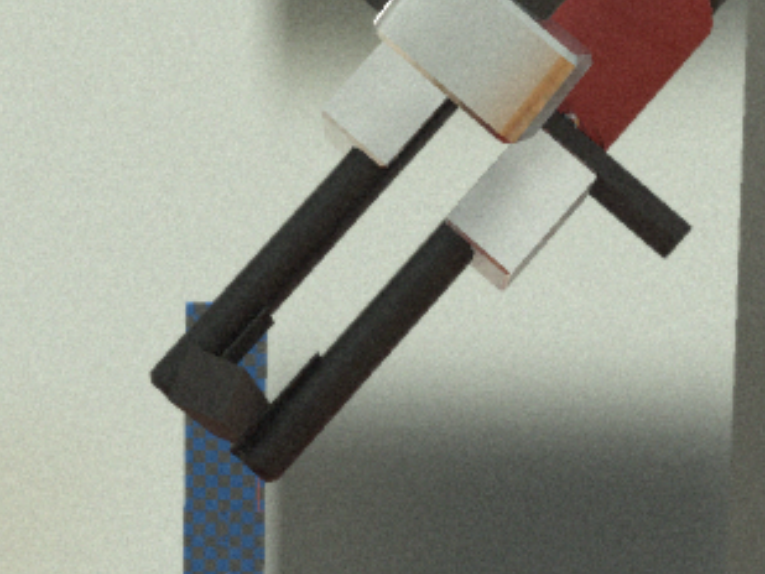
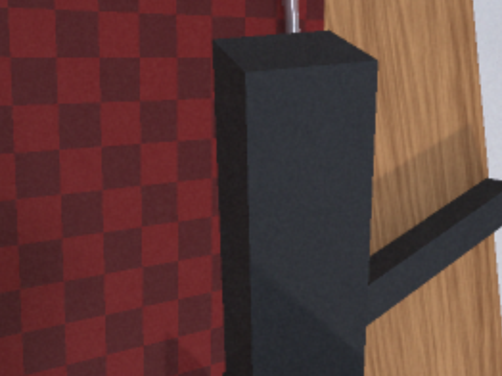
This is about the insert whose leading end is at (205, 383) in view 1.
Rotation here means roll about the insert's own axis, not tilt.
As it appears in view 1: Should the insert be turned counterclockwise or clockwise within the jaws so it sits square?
clockwise
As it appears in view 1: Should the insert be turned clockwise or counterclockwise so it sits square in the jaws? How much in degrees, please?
clockwise, 18°
